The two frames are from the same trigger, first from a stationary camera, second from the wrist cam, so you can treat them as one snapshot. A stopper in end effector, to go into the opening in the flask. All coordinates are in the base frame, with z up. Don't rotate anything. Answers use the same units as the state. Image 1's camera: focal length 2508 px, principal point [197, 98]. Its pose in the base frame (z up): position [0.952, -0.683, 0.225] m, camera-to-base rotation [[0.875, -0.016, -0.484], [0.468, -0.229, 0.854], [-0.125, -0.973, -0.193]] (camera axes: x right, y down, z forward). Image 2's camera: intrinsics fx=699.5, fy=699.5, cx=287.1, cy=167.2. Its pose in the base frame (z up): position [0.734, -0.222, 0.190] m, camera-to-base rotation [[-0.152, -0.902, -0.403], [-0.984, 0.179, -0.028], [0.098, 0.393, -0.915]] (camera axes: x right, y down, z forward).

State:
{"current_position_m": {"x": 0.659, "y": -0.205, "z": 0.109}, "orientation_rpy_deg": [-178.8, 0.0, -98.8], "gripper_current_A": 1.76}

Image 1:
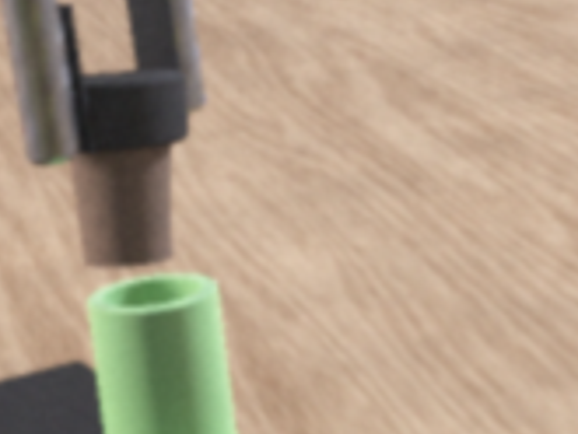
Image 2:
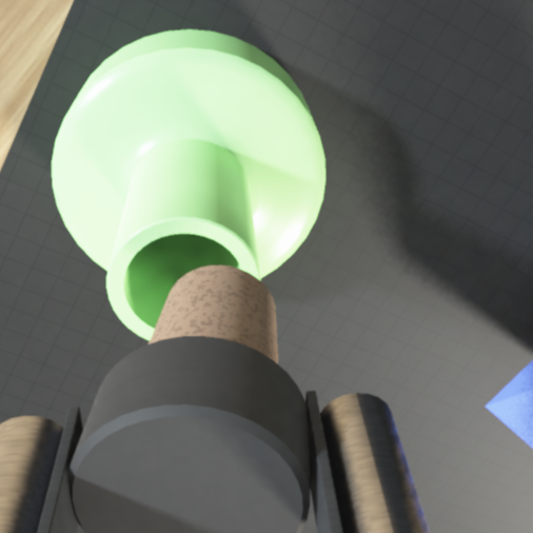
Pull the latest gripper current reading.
1.76 A

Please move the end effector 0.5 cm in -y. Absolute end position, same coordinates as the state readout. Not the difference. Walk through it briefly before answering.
Now at {"x": 0.659, "y": -0.205, "z": 0.109}
Move by {"x": 0.000, "y": -0.005, "z": 0.000}
x: 0.659 + 0.000 = 0.659
y: -0.205 - 0.005 = -0.210
z: 0.109 + 0.000 = 0.109
So: {"x": 0.659, "y": -0.210, "z": 0.109}
